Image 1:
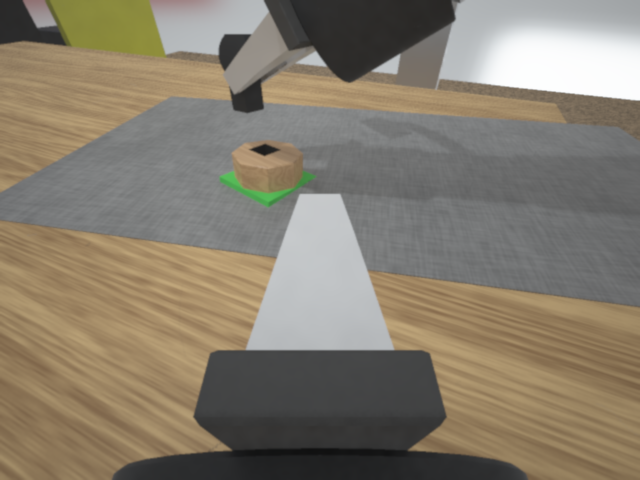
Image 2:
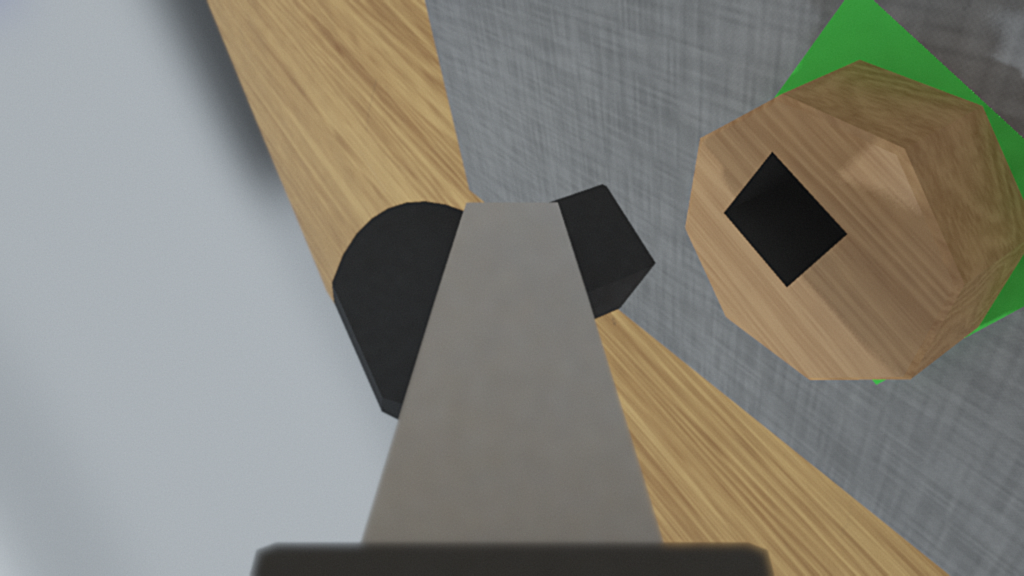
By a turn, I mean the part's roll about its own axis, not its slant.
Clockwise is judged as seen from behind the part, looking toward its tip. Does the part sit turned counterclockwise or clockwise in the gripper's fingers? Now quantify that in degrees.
clockwise, 20°
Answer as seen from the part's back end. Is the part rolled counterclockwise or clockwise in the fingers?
clockwise
